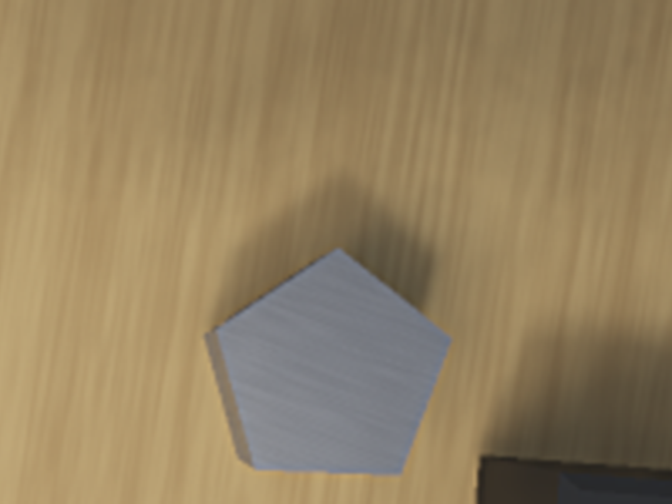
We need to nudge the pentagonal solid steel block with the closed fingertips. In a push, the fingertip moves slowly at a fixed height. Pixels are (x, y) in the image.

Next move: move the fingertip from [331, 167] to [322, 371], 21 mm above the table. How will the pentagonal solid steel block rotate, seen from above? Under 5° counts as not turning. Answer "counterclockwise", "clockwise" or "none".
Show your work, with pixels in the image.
In the image, it goes mostly down.
The center of mass is at [318, 372].
The push's line passes through the center of mass.
Pushing down, through the center of mass, slides it with almost no turn.
Answer: none
